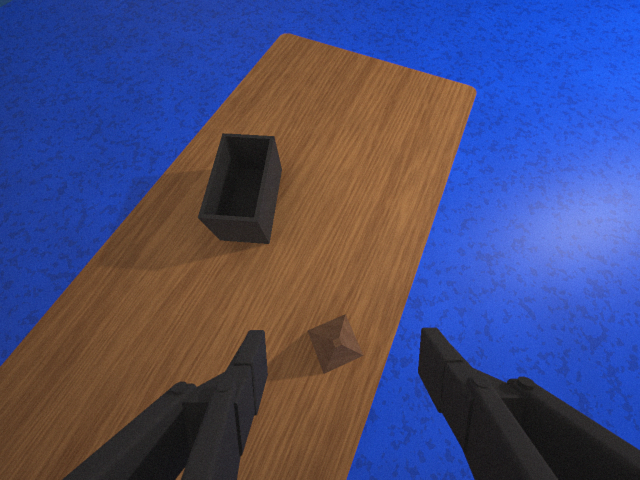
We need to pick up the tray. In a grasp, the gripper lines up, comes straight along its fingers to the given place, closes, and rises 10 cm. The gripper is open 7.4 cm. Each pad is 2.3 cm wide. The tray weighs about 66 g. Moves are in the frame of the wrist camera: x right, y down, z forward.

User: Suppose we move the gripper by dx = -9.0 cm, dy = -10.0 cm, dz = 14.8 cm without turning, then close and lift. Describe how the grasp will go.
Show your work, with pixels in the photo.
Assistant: Open fingertips: (211, 198) and (280, 196)
Their height above the table: 1.8 cm
Way in: clear.
The fingers overlap it by 5.0 cm from their tips.
Width at the pads: 5.7 cm
Once gripped, the pads press on it head-on.
Weight: about 66 g
Center of mass: (247, 192)
The pads can hold that.
Answer: It's held firmly, and lifts cleanly.
